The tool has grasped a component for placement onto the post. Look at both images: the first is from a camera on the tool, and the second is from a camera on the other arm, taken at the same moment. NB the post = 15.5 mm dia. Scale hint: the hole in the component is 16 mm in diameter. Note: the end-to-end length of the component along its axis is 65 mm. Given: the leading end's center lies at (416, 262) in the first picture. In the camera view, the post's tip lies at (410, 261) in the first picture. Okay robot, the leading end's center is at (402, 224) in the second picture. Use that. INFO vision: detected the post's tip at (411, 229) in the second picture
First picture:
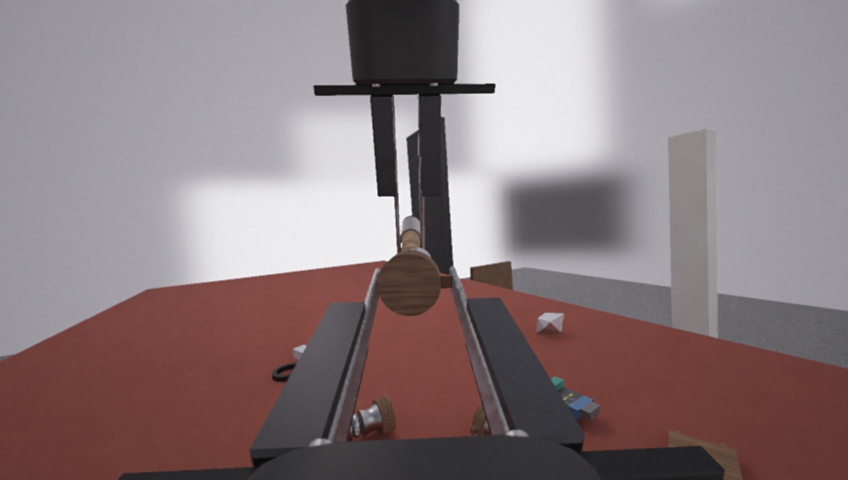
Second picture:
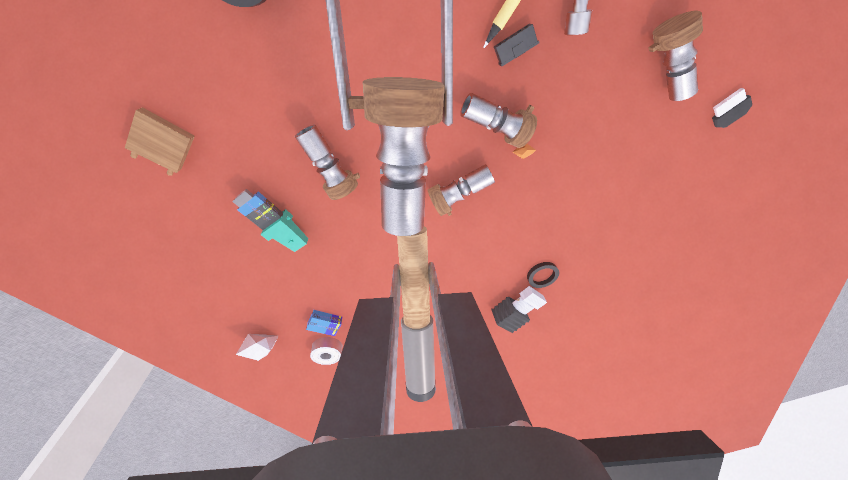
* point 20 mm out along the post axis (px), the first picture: (410, 272)
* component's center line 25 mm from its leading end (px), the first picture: (414, 269)
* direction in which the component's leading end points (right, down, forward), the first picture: [0.04, -0.11, 0.99]
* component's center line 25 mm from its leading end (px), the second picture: (403, 178)
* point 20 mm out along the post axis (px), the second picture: (409, 191)
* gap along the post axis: 3.1 mm
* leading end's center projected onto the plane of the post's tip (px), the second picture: (403, 230)
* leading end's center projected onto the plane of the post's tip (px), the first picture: (416, 260)

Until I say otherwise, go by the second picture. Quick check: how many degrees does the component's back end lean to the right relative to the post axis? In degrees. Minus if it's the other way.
4

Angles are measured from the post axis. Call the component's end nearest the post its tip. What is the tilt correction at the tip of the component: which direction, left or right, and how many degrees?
Right, 4°

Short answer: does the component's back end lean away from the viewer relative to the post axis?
no
